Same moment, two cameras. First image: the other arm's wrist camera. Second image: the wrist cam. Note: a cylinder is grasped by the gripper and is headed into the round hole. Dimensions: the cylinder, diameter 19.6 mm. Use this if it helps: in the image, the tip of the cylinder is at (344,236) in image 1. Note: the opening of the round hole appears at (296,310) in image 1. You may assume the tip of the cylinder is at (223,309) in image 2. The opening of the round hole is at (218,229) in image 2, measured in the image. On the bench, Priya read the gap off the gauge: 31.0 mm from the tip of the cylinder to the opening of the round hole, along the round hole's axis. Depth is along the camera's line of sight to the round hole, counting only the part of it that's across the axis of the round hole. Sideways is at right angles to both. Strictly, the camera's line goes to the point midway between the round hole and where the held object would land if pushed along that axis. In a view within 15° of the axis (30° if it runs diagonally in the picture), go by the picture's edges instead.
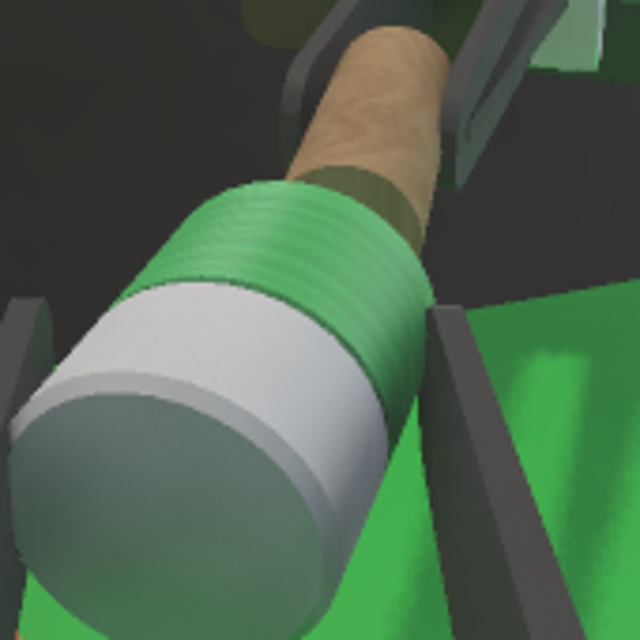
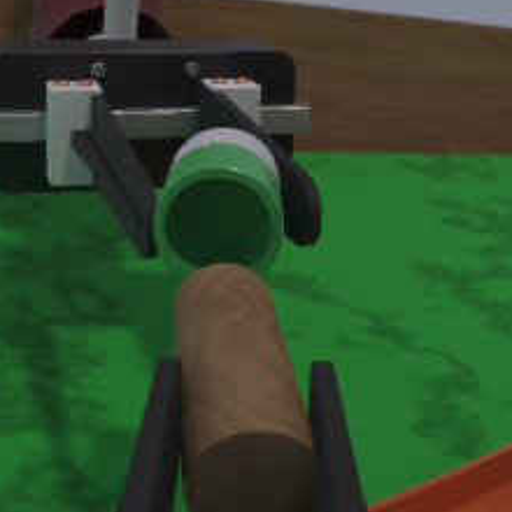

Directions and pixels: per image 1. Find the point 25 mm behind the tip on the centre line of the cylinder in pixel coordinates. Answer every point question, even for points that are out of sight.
(368,163)
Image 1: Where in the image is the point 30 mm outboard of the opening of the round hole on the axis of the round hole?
(362,199)
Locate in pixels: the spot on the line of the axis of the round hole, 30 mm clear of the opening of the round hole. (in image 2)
(211,279)
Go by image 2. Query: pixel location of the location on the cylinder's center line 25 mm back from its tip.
(233,369)
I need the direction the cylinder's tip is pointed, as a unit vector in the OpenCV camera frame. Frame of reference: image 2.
[-0.16, -0.14, 0.98]
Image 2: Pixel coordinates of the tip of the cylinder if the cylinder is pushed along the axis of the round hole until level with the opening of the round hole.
(228,254)
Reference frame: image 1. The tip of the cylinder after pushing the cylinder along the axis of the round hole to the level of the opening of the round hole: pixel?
(273,354)
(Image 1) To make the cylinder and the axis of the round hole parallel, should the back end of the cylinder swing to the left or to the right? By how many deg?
5 deg right
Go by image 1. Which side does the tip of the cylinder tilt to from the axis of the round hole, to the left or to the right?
right
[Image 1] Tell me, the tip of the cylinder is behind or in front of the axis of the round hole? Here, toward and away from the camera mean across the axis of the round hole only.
behind
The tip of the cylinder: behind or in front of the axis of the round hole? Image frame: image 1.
behind
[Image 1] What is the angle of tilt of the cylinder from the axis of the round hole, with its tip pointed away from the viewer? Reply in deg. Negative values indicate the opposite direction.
-3
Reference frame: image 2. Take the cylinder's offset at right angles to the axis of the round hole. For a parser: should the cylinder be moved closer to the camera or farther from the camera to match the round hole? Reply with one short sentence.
It should be moved closer to the camera.
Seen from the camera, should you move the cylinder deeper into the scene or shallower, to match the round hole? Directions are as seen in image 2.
Shallower
